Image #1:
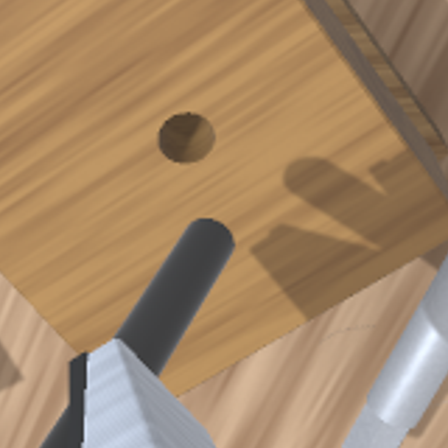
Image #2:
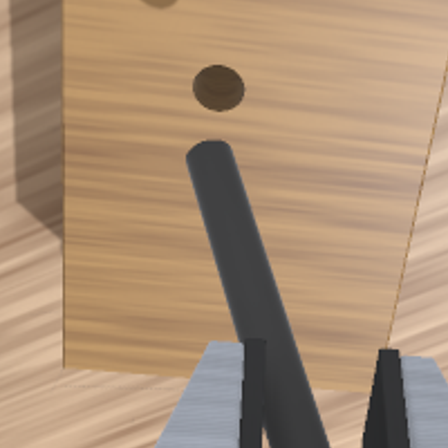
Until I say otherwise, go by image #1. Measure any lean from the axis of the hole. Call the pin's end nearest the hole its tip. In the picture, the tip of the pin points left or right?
right
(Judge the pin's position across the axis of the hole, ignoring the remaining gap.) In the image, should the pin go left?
Yes
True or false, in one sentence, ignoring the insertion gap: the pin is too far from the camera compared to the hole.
True, it is too far from the camera.
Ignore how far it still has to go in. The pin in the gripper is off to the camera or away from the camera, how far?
Away from the camera, 1.7 mm.
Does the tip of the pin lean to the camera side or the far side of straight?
It leans to the far side, by 4°.
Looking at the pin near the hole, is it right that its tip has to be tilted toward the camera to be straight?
Yes
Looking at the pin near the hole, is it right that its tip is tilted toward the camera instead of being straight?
No
